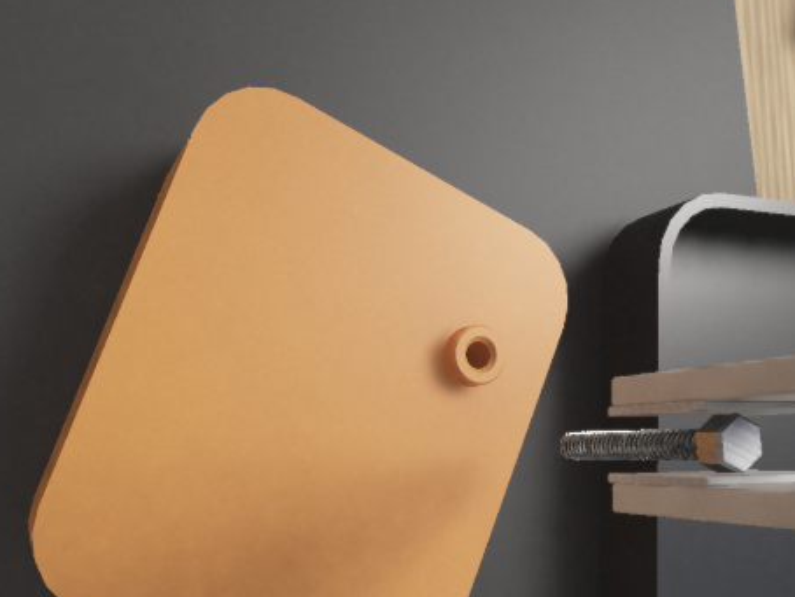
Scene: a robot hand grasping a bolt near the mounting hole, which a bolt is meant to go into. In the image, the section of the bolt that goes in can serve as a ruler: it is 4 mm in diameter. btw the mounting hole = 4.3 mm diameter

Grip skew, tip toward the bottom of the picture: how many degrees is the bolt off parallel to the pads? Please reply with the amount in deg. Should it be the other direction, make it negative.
-0.1
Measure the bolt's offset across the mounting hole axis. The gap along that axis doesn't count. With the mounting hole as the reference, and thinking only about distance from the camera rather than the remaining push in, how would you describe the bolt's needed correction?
Closer to the camera
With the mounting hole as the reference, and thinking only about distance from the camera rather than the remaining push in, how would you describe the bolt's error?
Further from the camera than the target
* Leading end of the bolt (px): (570,445)
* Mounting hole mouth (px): (480,354)
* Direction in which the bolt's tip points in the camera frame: [-0.32, -0.02, 0.95]
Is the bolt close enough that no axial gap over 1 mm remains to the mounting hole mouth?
No
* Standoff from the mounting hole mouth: 8.8 mm
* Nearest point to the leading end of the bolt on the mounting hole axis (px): (513,347)
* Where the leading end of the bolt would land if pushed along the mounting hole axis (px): (534,446)
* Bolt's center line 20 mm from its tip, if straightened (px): (671,444)
